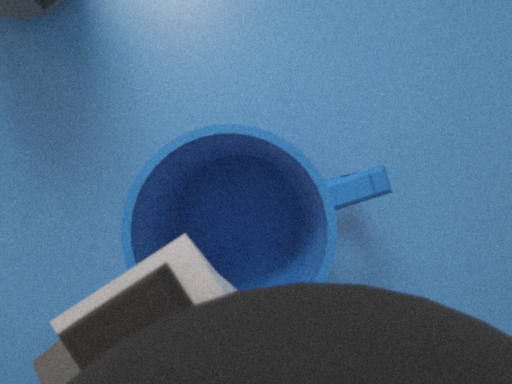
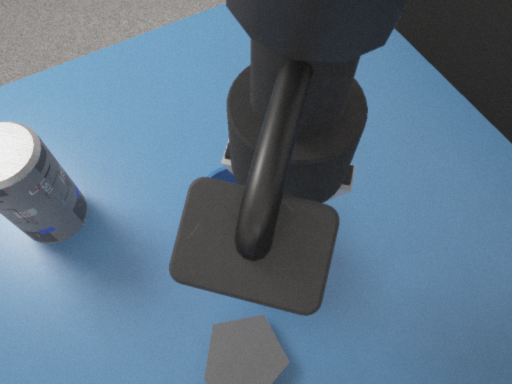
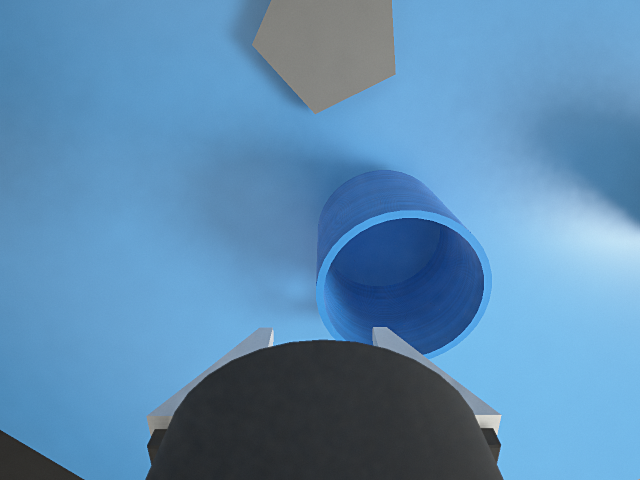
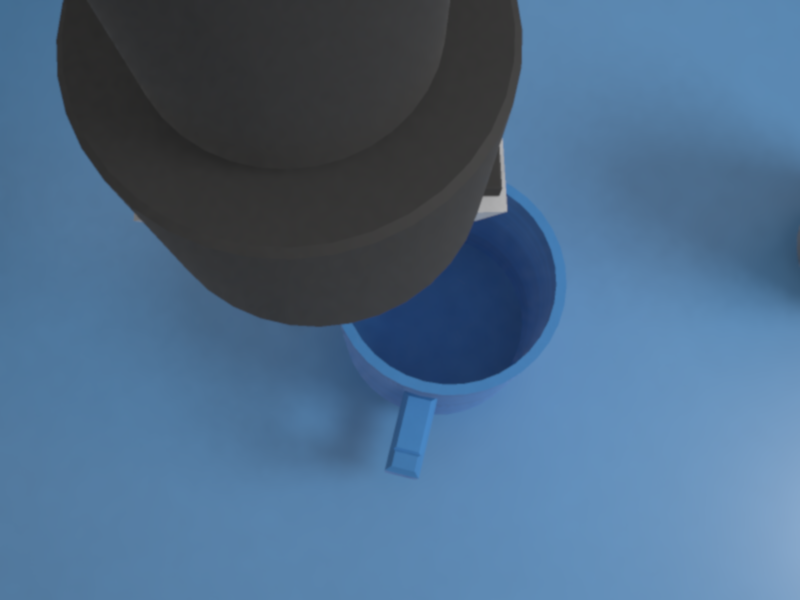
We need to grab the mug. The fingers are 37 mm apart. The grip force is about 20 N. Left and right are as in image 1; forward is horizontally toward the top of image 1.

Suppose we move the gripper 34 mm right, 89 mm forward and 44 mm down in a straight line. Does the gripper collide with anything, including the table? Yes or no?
No
